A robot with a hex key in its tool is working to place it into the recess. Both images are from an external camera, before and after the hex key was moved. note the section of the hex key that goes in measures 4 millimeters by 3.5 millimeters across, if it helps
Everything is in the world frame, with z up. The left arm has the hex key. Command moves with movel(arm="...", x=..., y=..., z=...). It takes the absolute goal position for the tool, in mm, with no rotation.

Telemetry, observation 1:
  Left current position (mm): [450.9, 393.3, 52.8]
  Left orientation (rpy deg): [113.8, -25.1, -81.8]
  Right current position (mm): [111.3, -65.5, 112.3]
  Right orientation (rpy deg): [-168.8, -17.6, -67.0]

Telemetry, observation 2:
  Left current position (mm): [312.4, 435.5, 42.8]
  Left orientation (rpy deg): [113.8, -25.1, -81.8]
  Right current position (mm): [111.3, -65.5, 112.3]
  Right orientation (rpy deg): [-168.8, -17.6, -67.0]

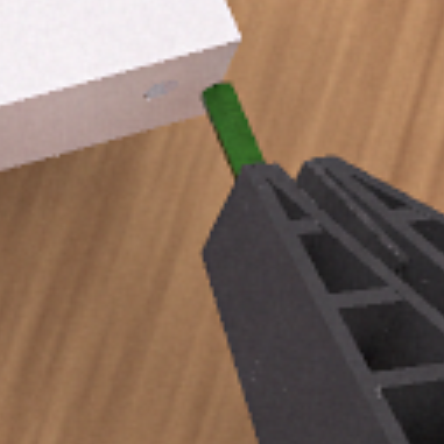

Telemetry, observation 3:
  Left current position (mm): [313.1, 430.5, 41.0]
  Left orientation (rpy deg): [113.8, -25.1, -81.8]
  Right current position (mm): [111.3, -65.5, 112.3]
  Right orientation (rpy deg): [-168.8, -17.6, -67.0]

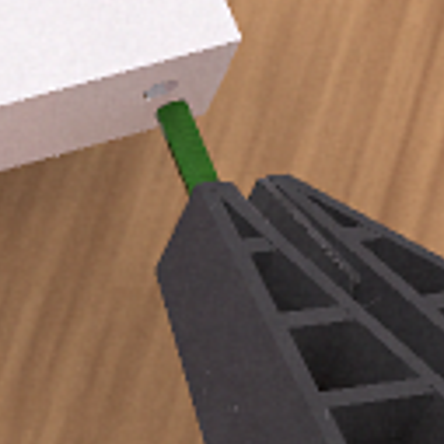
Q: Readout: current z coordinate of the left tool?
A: 41.0 mm

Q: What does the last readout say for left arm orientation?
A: [113.8, -25.1, -81.8]
